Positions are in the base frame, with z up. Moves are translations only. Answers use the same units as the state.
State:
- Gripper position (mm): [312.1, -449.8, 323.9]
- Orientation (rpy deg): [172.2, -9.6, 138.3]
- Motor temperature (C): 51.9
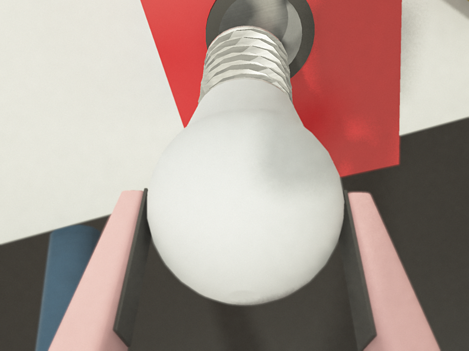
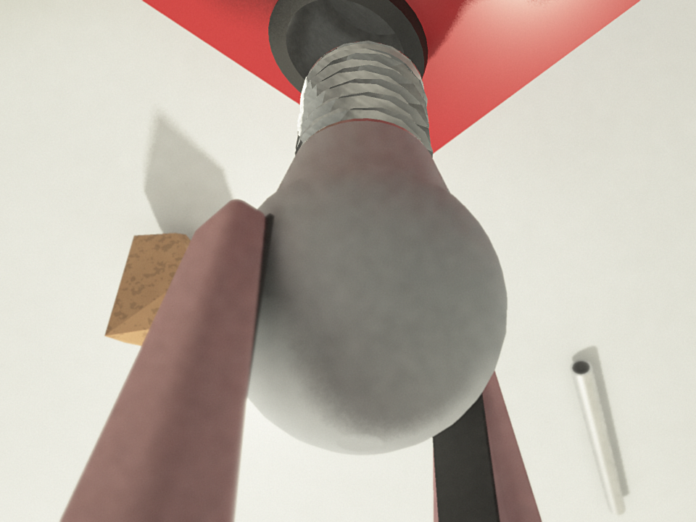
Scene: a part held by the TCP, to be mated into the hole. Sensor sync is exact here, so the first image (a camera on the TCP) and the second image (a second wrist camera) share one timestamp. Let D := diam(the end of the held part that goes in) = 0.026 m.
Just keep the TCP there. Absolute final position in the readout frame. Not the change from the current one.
[312.1, -449.8, 323.9]
